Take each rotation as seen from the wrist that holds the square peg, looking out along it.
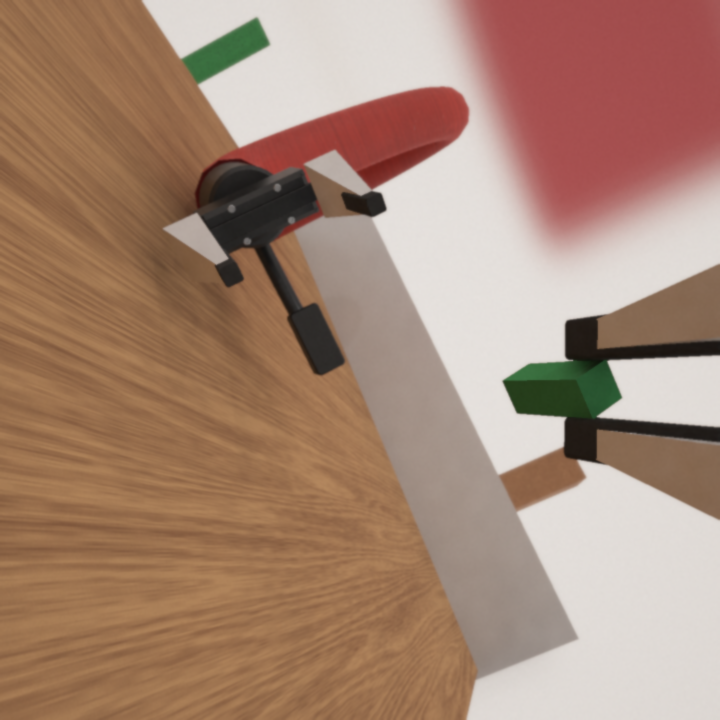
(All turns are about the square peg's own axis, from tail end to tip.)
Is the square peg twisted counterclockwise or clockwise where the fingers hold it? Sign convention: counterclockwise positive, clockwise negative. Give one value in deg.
29
